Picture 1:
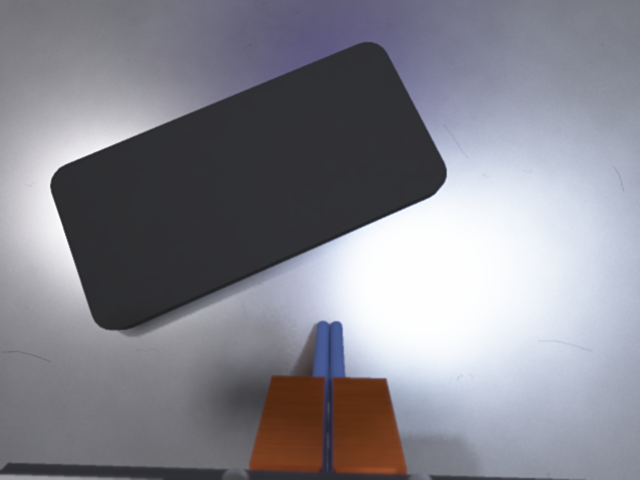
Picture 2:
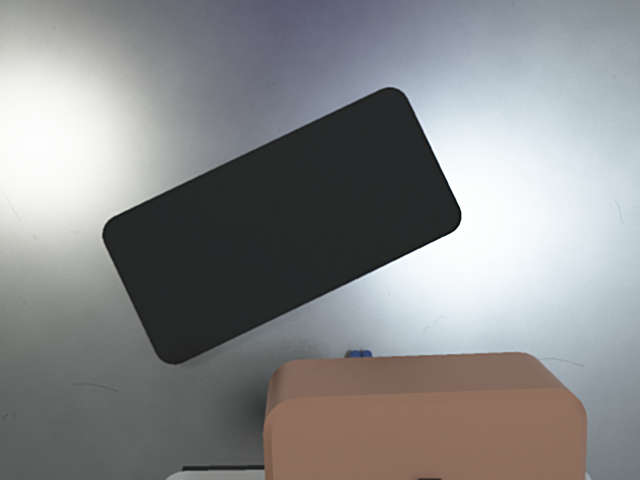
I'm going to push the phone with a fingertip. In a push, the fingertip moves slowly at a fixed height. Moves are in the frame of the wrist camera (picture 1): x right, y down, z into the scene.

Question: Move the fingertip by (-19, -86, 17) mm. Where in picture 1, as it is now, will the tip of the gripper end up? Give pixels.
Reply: (283, 123)

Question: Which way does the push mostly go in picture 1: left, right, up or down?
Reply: up

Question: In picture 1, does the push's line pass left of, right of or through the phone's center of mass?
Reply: Right of it

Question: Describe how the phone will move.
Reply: It slides, and turns counterclockwise by about 35° (seen from above).
